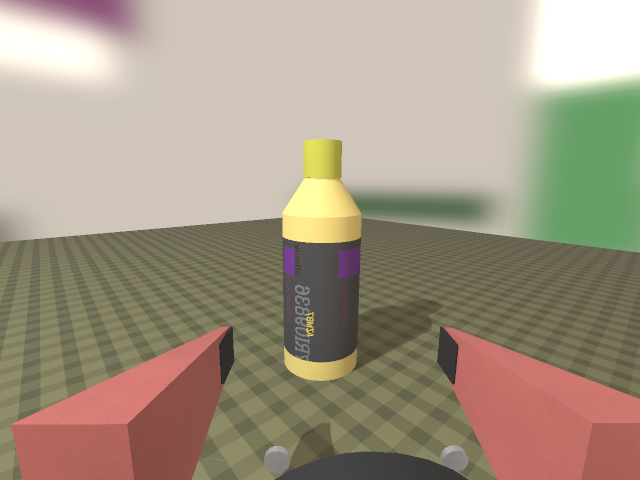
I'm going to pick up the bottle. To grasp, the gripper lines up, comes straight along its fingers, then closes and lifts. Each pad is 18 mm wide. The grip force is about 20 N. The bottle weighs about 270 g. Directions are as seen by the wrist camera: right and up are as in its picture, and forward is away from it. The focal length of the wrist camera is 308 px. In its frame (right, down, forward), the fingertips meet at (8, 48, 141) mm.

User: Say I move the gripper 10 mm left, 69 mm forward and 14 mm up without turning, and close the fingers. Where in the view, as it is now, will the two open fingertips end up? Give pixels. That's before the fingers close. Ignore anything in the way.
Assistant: (247, 289) and (384, 290)

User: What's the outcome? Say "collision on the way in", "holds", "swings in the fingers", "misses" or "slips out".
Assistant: misses

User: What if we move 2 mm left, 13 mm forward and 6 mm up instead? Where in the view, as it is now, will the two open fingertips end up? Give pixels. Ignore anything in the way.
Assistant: (236, 321) and (423, 322)

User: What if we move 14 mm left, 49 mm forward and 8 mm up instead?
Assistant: (233, 304) and (385, 305)

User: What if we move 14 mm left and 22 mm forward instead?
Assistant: (218, 329) and (395, 330)

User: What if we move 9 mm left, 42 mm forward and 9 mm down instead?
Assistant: (238, 334) and (396, 335)
